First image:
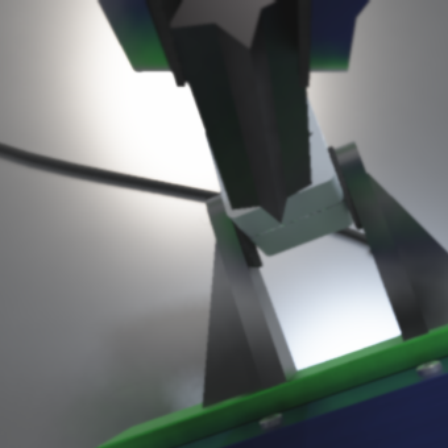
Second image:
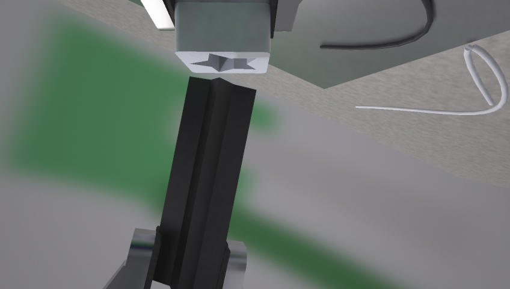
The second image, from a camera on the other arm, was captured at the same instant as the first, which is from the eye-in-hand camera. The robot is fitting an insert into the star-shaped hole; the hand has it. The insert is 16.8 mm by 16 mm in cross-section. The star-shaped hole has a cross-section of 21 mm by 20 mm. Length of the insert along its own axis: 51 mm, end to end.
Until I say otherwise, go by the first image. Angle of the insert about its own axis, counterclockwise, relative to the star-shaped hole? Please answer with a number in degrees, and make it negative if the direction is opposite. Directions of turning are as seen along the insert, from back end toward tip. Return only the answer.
-17
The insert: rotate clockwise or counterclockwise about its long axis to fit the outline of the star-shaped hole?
Counterclockwise
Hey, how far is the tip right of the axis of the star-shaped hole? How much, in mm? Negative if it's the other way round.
3.0
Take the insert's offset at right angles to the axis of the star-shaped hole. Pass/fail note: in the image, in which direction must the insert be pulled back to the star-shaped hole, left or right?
Left
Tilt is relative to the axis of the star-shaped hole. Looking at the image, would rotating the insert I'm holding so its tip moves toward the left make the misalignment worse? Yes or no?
Yes
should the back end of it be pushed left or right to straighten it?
left
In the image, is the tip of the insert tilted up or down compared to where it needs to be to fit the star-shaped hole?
down
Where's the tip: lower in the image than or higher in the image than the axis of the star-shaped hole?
Lower
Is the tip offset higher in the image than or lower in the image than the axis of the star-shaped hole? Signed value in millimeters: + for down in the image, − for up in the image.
11.9
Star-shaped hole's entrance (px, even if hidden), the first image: (266, 152)
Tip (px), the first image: (268, 185)
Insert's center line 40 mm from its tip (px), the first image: (240, 51)
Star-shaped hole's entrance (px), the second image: (226, 63)
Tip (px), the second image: (224, 85)
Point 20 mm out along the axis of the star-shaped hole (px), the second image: (226, 131)
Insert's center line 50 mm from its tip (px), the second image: (186, 276)
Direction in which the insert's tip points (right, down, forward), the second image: [0.20, -0.98, -0.01]
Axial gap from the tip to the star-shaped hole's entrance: 8.6 mm
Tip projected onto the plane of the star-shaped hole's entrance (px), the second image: (224, 51)
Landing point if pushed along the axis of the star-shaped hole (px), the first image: (279, 201)
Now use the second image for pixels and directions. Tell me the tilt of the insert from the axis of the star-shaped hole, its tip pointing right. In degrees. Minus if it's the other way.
11
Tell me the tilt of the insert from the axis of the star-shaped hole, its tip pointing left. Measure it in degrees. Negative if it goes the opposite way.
-11
